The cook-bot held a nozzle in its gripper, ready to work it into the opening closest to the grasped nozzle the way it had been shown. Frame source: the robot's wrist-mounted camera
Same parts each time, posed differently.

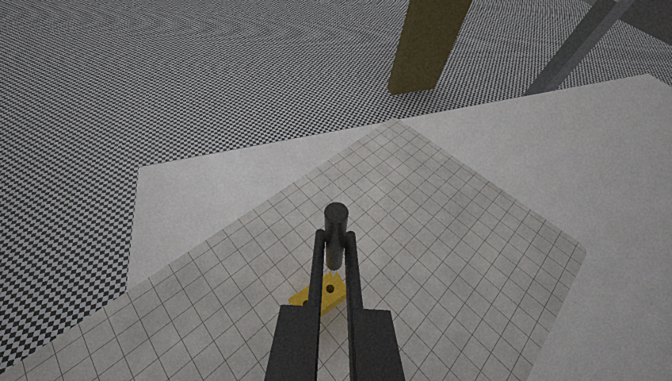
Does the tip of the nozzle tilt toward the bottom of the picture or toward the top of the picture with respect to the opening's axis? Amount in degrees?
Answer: 0°

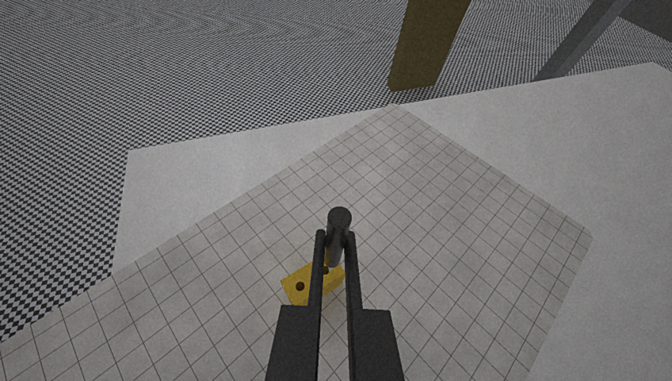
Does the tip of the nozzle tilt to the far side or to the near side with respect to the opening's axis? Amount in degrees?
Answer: 3° to the far side

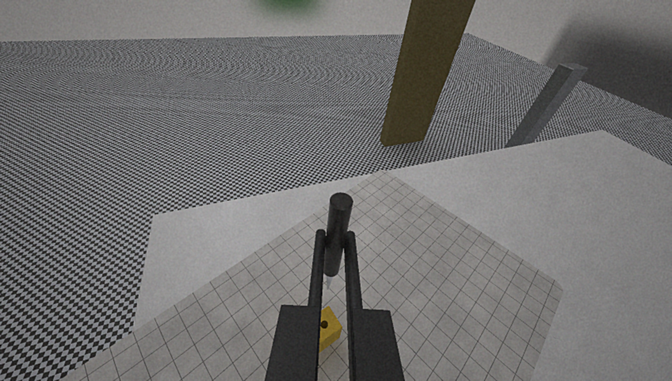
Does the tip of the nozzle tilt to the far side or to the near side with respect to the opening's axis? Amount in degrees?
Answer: 1° to the far side

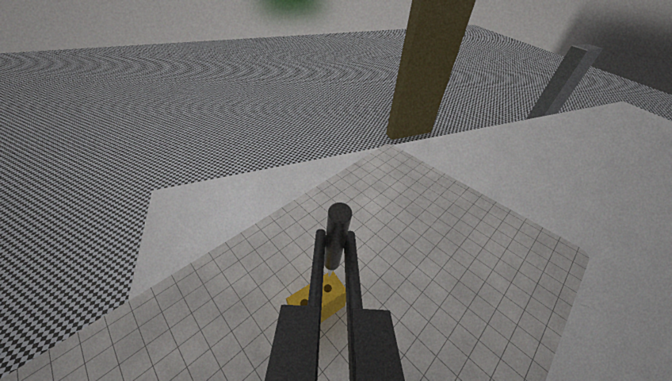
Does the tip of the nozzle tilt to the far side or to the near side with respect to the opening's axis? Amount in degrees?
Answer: 11° to the far side

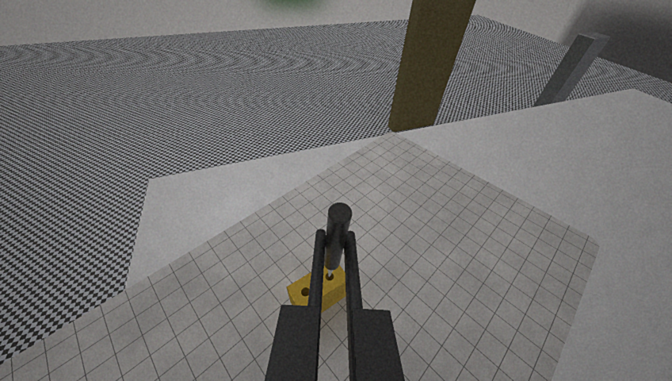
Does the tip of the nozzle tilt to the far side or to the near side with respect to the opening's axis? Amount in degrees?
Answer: 9° to the far side

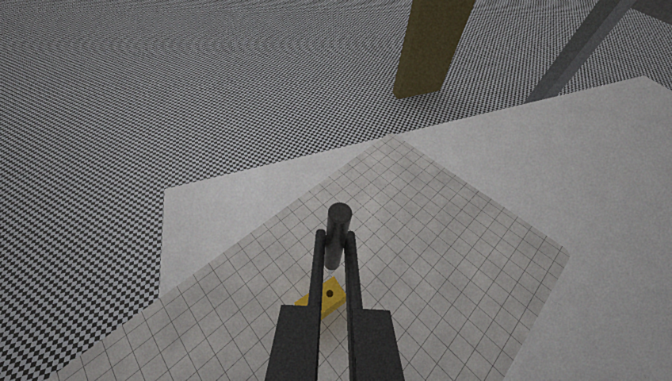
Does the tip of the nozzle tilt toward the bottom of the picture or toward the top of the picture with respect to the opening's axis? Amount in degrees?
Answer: 1° up

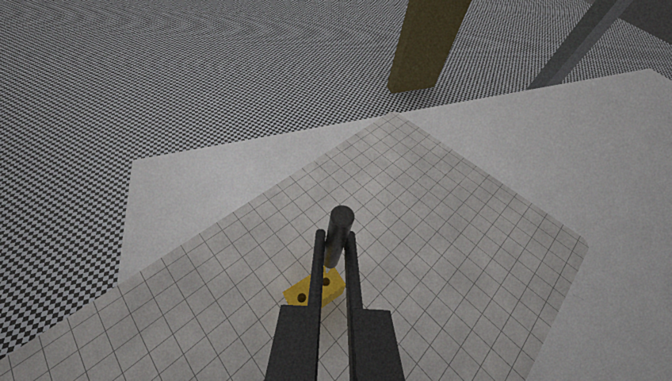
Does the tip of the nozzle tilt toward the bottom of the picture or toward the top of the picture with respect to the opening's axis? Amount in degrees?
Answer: 2° up

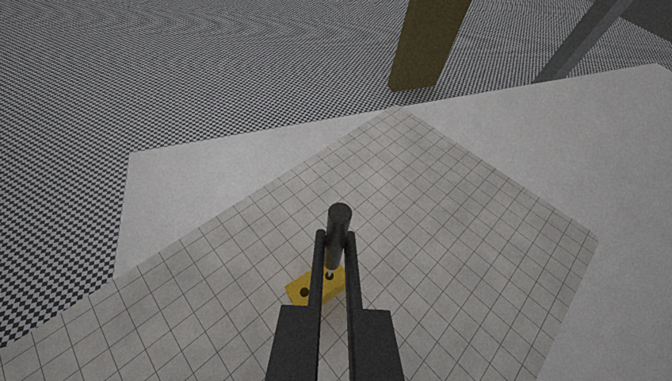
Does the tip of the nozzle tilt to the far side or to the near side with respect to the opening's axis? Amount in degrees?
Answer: 0°
